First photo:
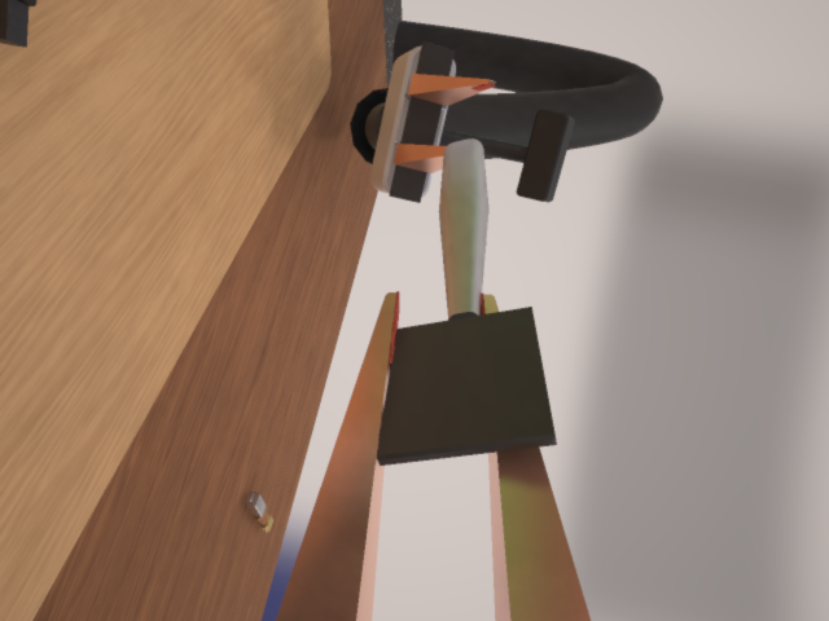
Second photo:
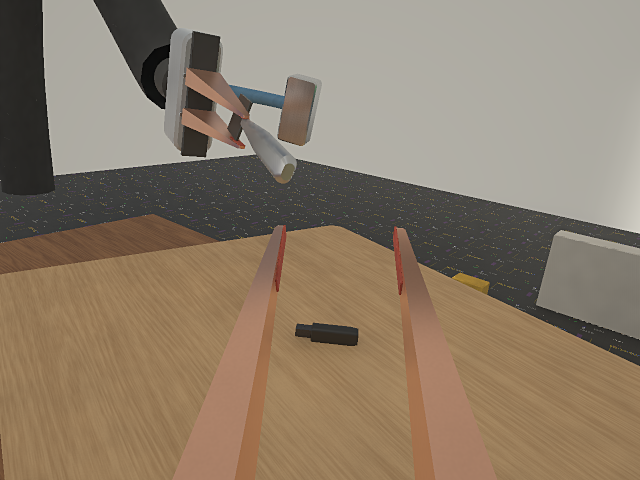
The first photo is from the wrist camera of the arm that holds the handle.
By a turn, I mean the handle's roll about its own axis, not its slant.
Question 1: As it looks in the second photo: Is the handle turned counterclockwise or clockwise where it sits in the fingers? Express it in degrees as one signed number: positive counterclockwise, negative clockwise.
-13
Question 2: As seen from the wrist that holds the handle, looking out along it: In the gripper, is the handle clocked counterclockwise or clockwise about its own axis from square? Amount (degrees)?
Counterclockwise, 13°
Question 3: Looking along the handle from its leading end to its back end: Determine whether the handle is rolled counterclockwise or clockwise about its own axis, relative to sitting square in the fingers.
Clockwise
